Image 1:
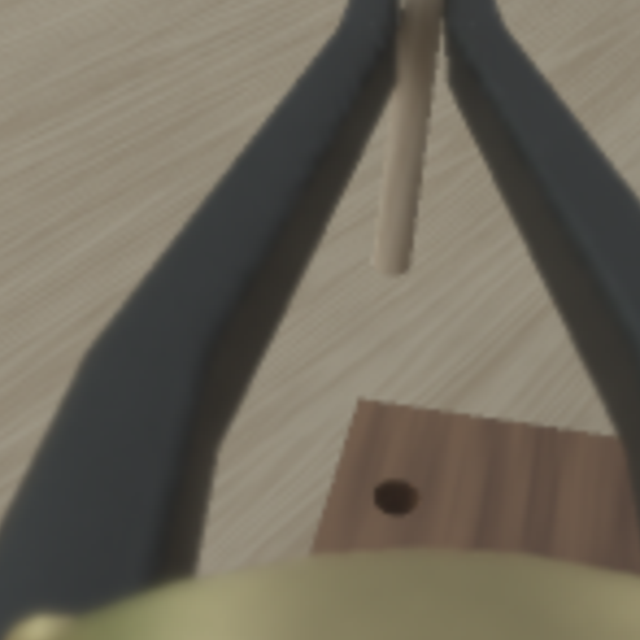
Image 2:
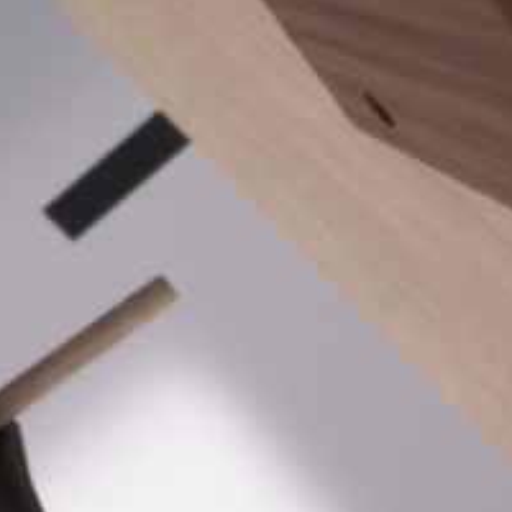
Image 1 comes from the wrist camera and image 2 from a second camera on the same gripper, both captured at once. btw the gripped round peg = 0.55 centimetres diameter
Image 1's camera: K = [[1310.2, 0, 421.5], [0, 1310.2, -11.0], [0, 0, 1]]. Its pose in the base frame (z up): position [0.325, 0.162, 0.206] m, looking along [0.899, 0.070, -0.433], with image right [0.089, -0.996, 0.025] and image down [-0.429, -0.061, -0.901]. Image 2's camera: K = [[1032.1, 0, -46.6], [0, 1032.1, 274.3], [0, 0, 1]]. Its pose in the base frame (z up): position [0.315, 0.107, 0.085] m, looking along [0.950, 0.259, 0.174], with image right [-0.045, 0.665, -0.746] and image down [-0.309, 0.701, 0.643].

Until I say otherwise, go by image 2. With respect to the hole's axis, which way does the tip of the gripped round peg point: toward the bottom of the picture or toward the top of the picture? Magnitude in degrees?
down, 4 deg
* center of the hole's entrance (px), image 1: (396, 496)
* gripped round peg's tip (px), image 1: (391, 266)
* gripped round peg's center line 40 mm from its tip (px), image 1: (421, 24)
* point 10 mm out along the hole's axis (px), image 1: (397, 448)
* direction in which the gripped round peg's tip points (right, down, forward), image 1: [-0.11, 0.88, 0.47]
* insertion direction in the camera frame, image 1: [-0.02, 0.90, 0.43]
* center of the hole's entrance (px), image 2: (378, 110)
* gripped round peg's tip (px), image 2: (170, 286)
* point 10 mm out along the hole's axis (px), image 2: (327, 152)
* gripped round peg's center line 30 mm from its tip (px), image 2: (26, 389)
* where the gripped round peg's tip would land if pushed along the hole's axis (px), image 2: (378, 116)
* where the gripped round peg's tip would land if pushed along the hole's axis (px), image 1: (387, 485)
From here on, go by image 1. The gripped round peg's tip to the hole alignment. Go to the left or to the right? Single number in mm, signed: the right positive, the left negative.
1.5
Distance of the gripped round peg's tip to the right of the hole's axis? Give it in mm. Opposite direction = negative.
-1.5
